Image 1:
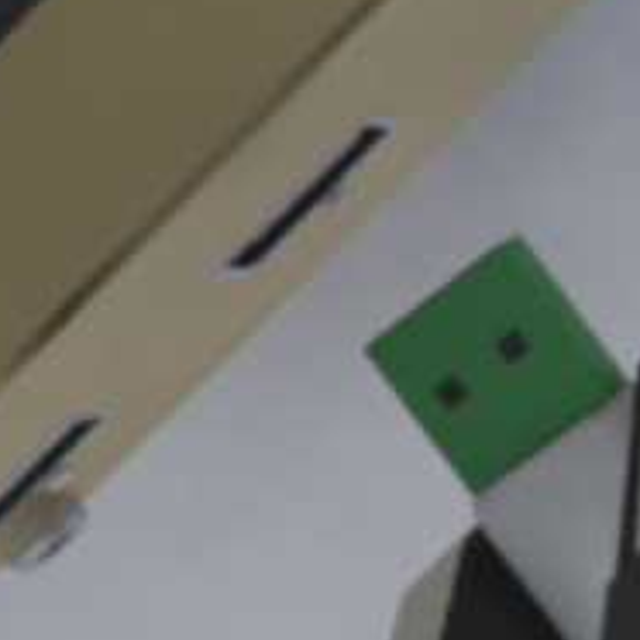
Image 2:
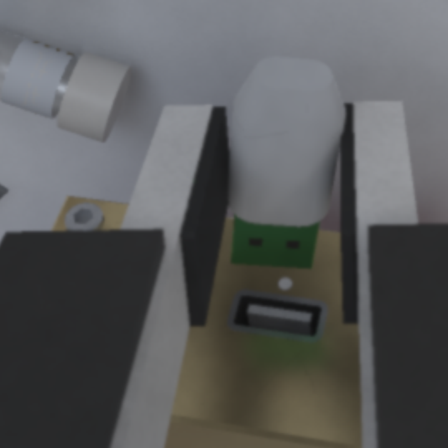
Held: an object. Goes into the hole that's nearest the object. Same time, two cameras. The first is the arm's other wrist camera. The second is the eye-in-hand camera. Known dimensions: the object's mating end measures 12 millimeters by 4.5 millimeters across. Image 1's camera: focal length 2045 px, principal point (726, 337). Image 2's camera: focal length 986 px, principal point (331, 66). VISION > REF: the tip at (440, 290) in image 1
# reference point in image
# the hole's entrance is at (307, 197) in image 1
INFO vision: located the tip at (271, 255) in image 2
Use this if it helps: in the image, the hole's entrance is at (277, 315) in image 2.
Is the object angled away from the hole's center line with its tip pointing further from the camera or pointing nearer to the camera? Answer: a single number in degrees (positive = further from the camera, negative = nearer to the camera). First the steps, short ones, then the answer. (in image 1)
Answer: If it were straight, the object would be seen about 80° from end-on
It's seen about 87° from end-on
Its back end leans 87 - 80 = 7° further from the camera, so its tip points nearer to the camera
=> -7
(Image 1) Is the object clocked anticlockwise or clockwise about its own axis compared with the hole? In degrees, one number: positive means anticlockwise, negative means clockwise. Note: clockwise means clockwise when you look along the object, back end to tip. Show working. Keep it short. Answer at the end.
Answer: Across its tip, its midline runs from (373, 342) to (509, 237)
Matched to the hole, that would run from (367, 344) to (514, 235)
So it's rolled about 11° anticlockwise
=> 11
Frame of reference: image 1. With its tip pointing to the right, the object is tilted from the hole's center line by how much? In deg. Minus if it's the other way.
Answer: 6
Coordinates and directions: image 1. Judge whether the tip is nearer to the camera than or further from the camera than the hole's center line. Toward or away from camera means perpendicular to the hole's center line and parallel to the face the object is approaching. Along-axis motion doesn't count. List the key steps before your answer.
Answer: Image 1: tip at (440, 290), hole at (307, 197)
Image 2: tip at (271, 255), hole at (277, 315)
Let g be the gap along the axis, d the offset away from image 1's camera, and s the offset to the right in image 1
s ≈ 2.1 mm
In image 1 it looks 9.9 mm out along the axis: 0.97 g + 0.24 d = 9.9
In image 2 it looks 8.7 mm out along the axis: 0.52 g + 0.73 d + 0.45 s = 8.7
Solving: g = 9.2 mm, d = 4.1 mm
=> further
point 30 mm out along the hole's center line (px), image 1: (635, 549)
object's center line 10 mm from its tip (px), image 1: (533, 415)
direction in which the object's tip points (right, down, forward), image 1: [-0.59, -0.80, -0.04]
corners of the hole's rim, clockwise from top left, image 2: (240, 294), (322, 306), (315, 337), (232, 324)
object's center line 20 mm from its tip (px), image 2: (283, 163)
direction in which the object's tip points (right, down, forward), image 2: [-0.11, 0.74, 0.66]
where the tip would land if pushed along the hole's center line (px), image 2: (276, 289)
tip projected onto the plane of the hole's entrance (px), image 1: (343, 186)
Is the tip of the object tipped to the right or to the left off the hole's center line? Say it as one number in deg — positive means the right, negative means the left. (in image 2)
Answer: -9
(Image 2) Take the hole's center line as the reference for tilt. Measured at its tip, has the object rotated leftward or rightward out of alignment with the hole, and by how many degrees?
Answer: Leftward, 9°
